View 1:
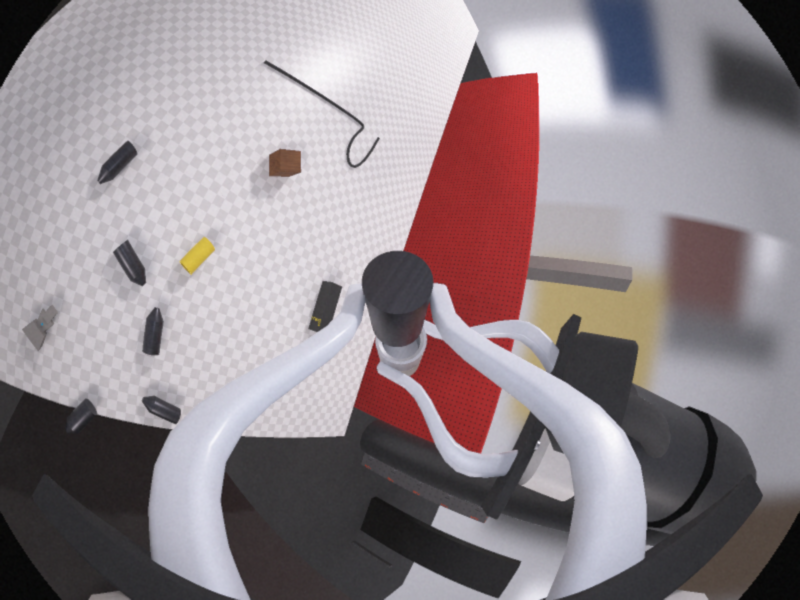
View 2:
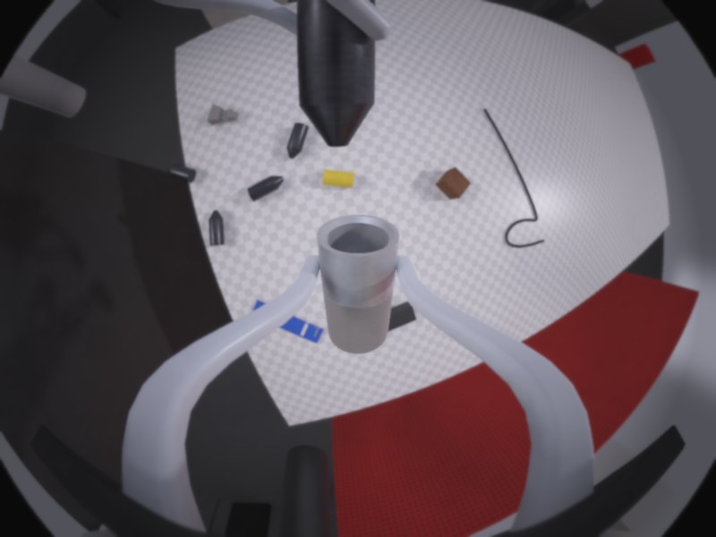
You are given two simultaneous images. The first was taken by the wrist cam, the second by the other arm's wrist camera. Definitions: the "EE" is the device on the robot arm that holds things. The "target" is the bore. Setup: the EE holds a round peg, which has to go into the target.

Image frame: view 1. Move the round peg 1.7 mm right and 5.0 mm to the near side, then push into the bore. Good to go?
Not yet. That move goes the wrong way. Move the round peg 1.7 mm right and 5.0 mm to the far side. Then push it straight in.

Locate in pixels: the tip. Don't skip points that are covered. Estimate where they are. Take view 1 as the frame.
(397, 331)

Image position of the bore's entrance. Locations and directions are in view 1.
(401, 339)

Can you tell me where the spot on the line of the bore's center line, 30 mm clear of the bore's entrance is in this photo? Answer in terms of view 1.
(402, 317)

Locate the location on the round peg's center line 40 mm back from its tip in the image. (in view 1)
(397, 285)

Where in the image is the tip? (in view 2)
(337, 145)

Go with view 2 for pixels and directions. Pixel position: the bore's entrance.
(358, 232)

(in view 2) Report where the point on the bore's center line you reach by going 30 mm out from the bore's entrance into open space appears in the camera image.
(358, 134)

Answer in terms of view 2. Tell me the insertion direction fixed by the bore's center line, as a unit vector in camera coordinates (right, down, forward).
[0.00, 0.79, 0.61]

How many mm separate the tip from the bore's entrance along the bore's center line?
27.1 mm

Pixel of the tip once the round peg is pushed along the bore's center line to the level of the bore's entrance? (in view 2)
(341, 234)

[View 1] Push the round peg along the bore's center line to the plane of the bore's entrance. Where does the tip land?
(397, 348)
